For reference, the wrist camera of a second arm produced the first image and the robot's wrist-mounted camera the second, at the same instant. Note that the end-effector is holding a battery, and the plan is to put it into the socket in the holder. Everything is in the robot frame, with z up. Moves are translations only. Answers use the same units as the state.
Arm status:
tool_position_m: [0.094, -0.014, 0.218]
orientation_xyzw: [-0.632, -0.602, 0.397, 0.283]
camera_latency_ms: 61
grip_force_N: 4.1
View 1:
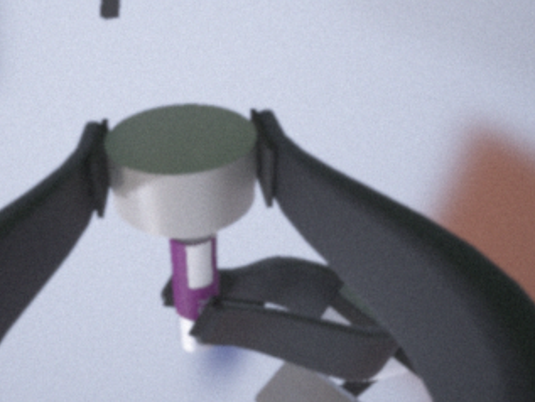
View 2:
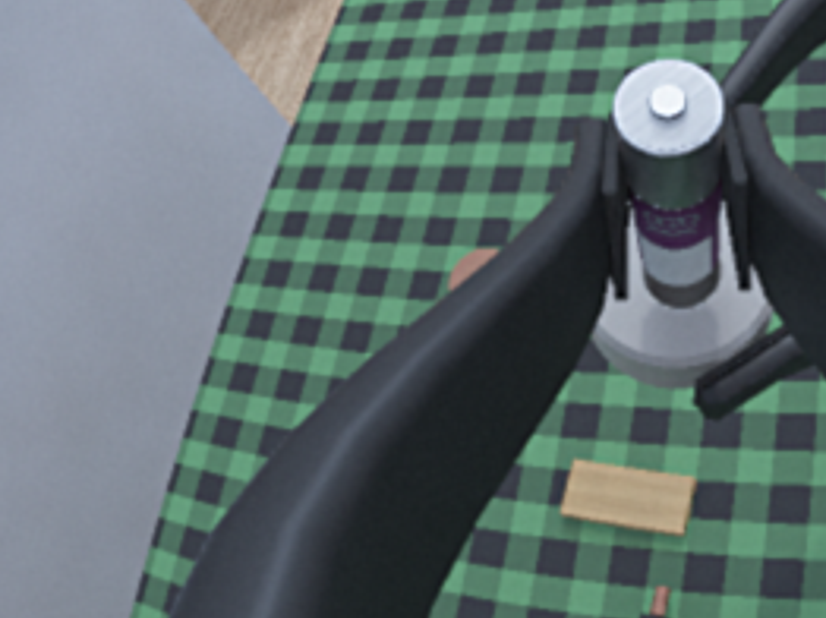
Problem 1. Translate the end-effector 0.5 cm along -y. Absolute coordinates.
[0.094, -0.019, 0.218]
